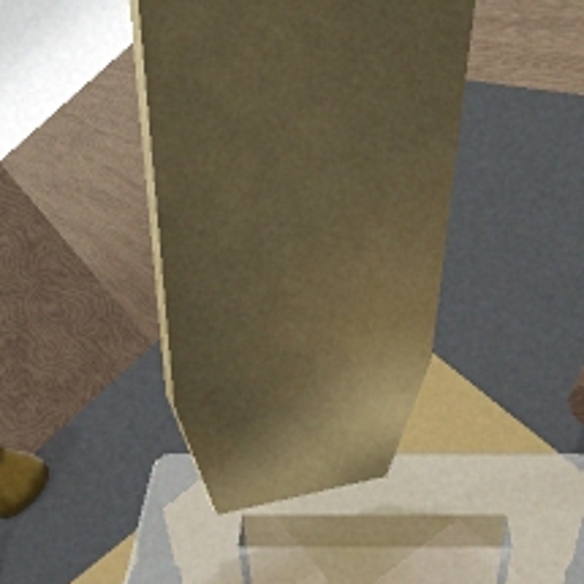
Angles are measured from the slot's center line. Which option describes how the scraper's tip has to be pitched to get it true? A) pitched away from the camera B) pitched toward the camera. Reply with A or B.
A
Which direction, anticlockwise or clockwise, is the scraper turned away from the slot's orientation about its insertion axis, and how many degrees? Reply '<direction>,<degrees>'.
anticlockwise,27
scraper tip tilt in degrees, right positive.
-4
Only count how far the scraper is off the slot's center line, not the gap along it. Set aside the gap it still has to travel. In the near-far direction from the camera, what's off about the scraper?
It's too far from the camera.
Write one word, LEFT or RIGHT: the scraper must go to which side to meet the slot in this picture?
RIGHT
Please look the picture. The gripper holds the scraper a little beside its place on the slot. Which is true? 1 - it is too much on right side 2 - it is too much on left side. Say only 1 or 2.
2
